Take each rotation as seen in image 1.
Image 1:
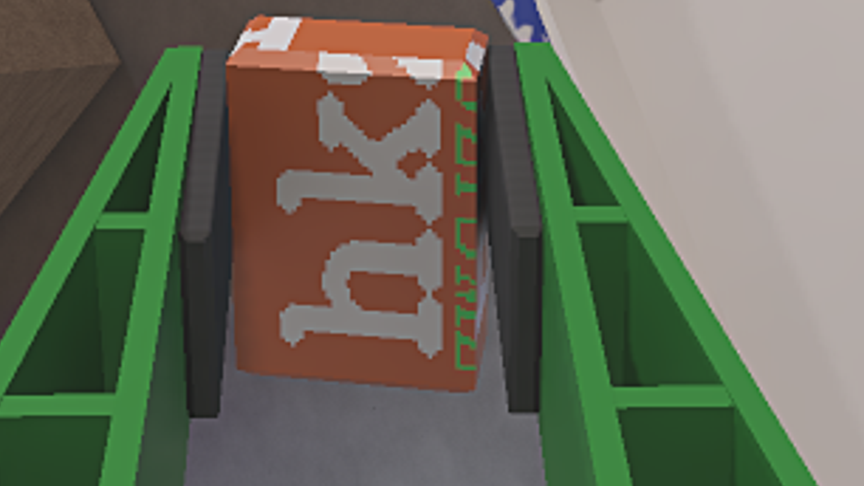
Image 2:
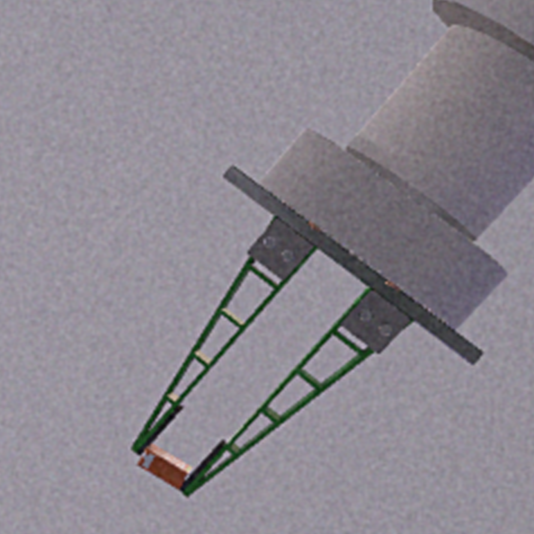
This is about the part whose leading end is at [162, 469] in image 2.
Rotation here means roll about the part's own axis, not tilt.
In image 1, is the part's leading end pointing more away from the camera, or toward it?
away
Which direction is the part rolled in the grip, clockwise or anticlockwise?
clockwise
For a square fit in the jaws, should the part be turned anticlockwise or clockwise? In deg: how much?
anticlockwise, 10.1°
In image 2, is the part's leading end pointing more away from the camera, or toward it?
toward
